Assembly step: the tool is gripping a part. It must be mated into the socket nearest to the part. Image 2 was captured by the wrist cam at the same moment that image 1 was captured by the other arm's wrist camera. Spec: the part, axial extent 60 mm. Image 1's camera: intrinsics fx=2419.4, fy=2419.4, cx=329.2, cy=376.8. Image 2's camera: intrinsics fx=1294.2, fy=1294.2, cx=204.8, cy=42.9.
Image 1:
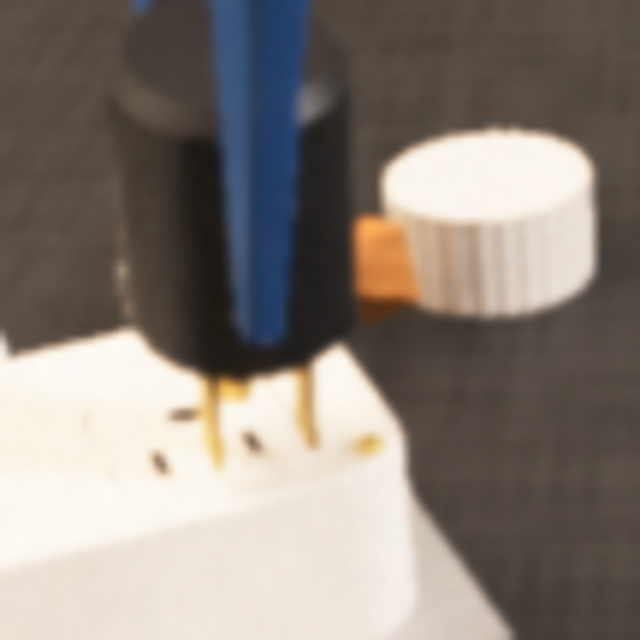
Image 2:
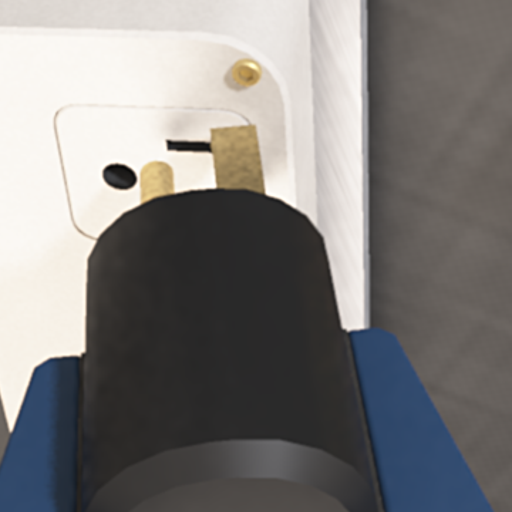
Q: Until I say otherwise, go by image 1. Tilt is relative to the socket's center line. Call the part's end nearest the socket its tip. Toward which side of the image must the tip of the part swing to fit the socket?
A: Right

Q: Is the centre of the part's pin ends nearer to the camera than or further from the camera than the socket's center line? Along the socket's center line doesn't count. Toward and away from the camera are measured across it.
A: Nearer

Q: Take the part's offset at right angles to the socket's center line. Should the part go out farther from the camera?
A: Yes

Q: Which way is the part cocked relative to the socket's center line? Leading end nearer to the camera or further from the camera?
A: Further
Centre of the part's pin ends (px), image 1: (249, 423)
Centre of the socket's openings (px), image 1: (196, 434)
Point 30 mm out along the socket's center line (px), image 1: (168, 235)
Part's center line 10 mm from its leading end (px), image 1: (245, 366)
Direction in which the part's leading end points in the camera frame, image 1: [0.02, 0.75, 0.66]
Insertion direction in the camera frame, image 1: [0.09, 0.87, 0.49]
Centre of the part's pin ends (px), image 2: (198, 167)
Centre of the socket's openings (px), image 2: (159, 178)
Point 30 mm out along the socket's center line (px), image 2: (114, 336)
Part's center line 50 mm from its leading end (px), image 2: (225, 471)
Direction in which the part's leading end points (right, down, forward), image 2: [-0.06, -0.58, 0.82]
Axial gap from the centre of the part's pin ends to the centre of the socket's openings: 3.9 mm
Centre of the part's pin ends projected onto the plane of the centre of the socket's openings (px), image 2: (202, 149)
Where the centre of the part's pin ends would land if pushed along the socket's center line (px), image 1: (252, 447)
